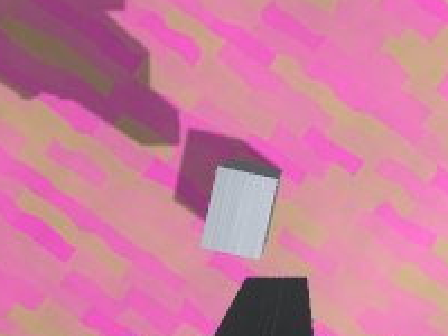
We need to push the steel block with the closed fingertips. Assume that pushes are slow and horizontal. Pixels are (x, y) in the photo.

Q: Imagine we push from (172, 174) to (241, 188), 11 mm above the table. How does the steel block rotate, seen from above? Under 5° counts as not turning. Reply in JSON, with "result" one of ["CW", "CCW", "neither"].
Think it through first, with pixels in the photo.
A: In the photo, it goes mostly right.
The center of mass is at (244, 205).
The push's line passes above the center of mass.
Pushing right, above the center of mass, turns it clockwise.
Answer: {"result": "CW"}
